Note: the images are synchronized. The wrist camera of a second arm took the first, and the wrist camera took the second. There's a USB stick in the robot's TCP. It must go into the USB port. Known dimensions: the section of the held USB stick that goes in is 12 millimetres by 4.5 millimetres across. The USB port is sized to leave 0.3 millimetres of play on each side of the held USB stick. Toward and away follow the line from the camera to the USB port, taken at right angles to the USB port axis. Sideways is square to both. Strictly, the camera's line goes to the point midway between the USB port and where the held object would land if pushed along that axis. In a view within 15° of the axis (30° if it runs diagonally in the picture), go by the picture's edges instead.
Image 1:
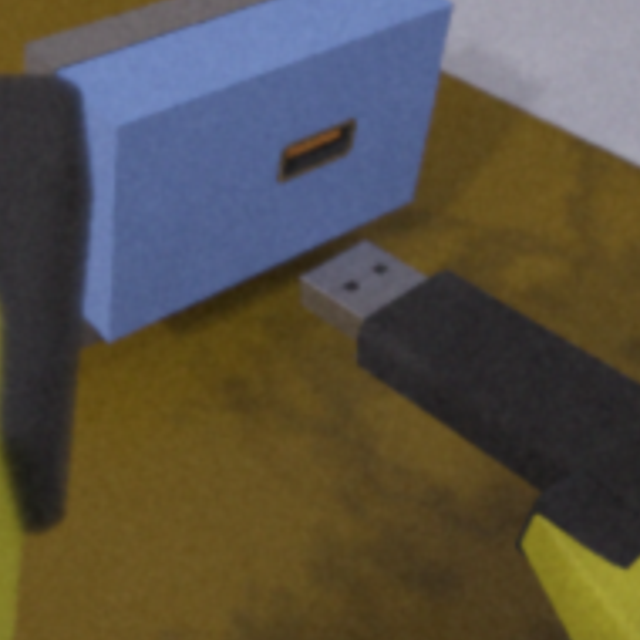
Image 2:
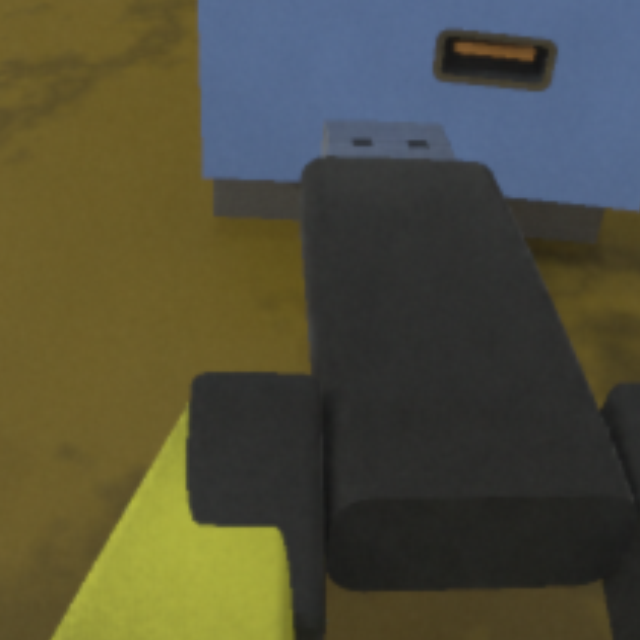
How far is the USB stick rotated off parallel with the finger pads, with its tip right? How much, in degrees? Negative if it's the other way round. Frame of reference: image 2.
-1
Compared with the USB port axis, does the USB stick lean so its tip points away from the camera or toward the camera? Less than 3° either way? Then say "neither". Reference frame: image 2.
Away
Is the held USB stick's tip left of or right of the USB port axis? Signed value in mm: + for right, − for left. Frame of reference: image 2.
-13.9
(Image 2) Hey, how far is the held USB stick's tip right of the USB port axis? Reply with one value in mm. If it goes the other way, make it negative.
-13.9
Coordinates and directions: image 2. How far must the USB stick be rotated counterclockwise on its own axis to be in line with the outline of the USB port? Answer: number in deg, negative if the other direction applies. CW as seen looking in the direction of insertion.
0
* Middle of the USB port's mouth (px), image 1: (317, 150)
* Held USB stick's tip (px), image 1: (332, 271)
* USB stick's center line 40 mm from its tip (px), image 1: (591, 436)
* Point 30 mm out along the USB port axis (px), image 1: (465, 270)
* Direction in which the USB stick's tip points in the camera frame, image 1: [-0.67, -0.40, 0.62]
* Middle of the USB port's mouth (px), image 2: (495, 60)
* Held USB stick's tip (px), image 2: (381, 140)
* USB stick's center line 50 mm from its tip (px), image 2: (474, 504)
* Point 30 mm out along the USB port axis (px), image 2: (537, 198)
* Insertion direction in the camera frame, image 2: [0.05, -0.75, 0.66]
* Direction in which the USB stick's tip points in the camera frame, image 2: [-0.02, -0.67, 0.74]
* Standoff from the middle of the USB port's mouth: 19.9 mm
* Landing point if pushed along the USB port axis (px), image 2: (375, 57)
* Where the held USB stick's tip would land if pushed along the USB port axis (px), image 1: (239, 188)
